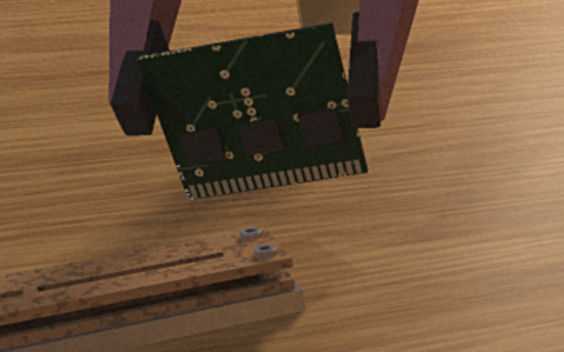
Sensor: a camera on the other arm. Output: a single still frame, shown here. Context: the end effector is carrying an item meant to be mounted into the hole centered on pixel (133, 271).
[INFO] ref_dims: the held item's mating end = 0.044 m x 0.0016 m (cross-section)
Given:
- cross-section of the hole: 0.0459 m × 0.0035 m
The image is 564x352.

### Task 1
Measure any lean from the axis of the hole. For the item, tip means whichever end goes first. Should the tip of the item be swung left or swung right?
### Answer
It should be swung left.
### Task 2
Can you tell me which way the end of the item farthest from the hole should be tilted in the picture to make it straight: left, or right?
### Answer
Right
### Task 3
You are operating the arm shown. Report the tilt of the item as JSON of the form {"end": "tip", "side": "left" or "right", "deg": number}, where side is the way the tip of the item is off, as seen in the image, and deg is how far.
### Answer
{"end": "tip", "side": "right", "deg": 11}
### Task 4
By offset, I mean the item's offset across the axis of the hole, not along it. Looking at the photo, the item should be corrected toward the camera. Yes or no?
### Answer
No
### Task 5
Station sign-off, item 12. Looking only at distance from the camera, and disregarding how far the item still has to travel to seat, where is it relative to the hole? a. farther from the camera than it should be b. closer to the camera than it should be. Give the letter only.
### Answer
b
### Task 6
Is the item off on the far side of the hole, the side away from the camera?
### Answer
No
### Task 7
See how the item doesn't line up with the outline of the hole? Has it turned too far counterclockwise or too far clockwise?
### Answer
clockwise
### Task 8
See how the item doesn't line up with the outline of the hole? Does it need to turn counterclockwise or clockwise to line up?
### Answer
counterclockwise
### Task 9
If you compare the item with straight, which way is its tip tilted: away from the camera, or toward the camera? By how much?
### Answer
Away from the camera, 11 degrees
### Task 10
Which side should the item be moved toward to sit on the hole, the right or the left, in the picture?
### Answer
left
